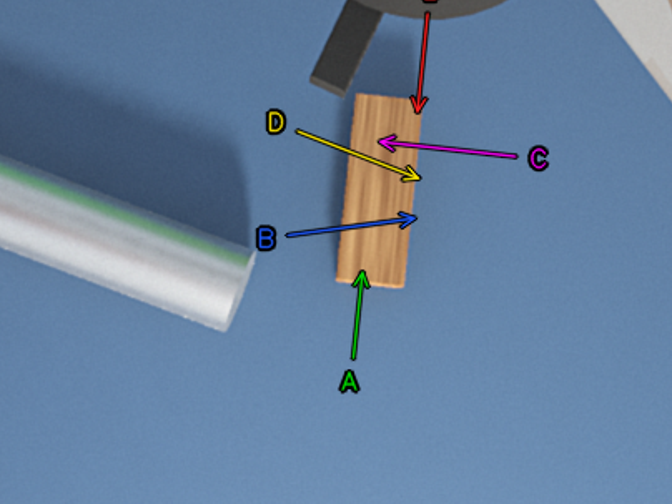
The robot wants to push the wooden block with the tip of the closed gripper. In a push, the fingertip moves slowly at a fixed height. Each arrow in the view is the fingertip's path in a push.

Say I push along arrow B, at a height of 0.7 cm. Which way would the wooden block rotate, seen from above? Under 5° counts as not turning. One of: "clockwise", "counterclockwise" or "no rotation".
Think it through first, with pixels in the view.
The push goes from [287, 235] to [414, 218].
In the view, it goes mostly right.
The center of mass is at [378, 192].
The push's line passes below the center of mass.
Pushing right, below the center of mass, turns it counterclockwise.
Answer: counterclockwise
